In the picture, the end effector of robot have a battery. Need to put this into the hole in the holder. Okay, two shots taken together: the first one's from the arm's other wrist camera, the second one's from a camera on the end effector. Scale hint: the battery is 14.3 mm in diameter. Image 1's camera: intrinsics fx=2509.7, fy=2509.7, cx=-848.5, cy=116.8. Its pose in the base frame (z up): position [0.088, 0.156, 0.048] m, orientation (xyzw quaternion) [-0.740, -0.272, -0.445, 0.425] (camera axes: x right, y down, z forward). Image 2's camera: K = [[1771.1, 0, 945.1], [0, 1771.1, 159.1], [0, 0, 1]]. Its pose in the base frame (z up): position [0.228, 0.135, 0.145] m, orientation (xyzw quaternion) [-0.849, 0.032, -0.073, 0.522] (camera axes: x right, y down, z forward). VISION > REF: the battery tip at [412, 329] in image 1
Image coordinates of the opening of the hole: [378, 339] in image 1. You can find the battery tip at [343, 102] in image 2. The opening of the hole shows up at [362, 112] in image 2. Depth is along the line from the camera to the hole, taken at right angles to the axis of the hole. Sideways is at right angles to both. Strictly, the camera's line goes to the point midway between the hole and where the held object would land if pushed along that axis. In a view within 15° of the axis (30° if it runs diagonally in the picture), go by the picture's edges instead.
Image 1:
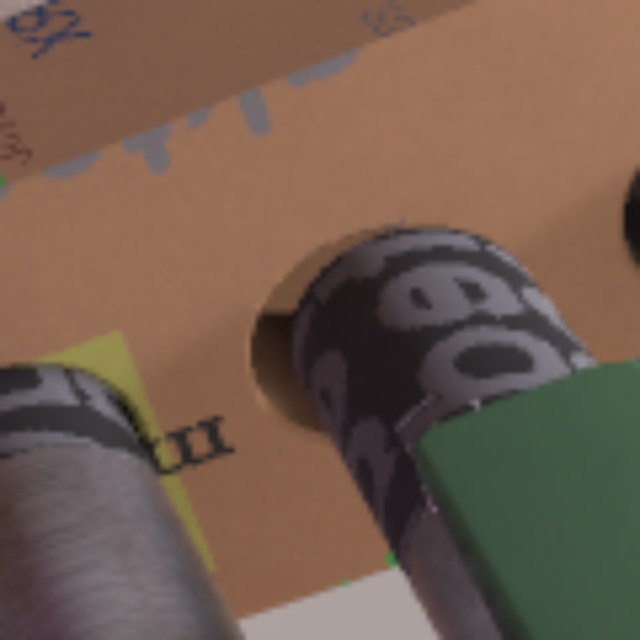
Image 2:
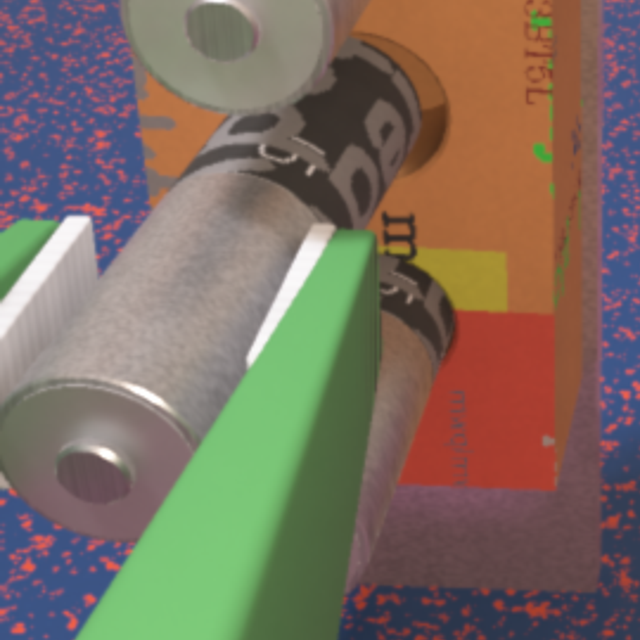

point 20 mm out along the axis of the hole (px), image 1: [517, 526]
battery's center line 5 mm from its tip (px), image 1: [438, 369]
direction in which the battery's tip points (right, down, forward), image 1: [0.15, -0.39, 0.91]
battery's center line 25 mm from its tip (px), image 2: [240, 255]
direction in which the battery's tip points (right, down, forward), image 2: [0.02, -0.50, 0.86]
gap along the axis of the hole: 0.002 m
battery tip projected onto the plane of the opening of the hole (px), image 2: [347, 94]
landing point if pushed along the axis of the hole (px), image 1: [401, 314]
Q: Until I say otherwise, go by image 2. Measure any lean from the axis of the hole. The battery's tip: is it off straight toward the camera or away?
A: Toward, by 5.3°.
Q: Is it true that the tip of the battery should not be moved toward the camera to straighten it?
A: Yes
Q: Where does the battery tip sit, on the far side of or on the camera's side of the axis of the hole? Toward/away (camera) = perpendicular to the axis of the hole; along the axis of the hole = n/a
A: camera's side
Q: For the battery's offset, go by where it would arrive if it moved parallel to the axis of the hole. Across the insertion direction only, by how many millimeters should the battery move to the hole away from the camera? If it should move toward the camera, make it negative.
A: +1 mm
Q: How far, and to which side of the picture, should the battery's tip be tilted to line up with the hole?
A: 1.8° to the left
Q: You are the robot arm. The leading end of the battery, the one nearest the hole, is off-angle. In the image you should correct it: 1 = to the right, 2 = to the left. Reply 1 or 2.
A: 2
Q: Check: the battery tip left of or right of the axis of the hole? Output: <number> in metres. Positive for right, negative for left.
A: -0.002
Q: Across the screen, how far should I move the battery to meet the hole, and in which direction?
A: 2 mm to the right
